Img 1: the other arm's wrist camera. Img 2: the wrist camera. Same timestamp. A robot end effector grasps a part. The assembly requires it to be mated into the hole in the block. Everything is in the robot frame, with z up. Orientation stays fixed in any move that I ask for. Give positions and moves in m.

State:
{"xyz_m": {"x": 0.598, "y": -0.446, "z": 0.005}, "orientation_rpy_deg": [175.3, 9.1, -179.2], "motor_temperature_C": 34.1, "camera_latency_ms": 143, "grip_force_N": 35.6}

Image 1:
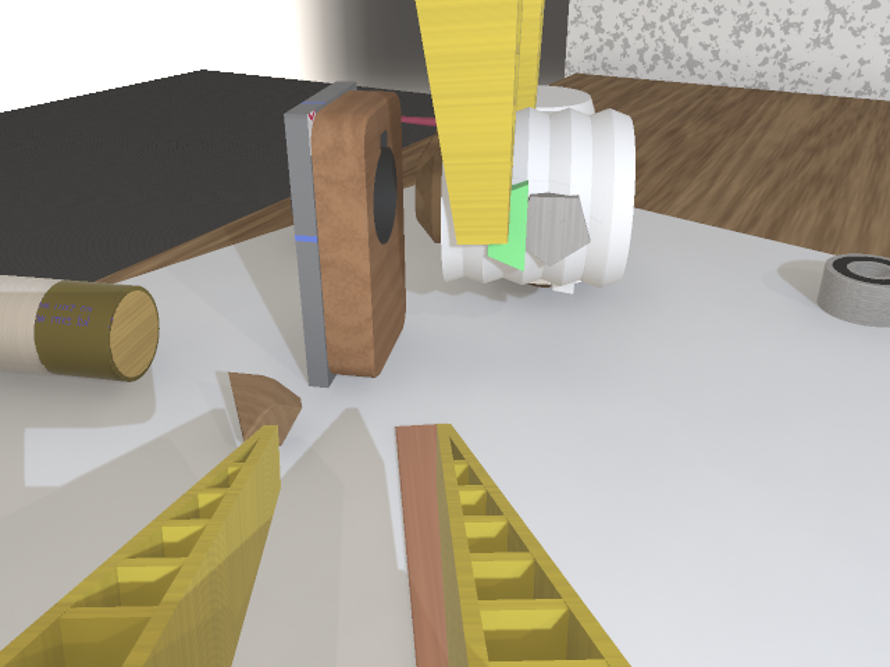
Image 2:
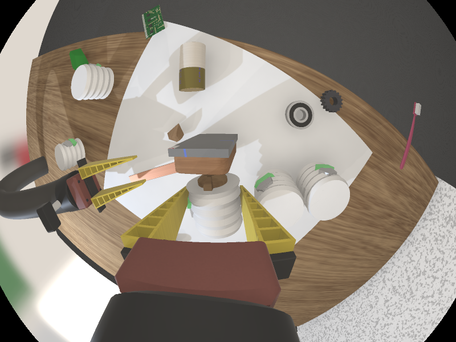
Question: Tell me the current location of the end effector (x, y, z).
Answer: {"x": 0.598, "y": -0.446, "z": 0.005}
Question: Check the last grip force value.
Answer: 35.6 N
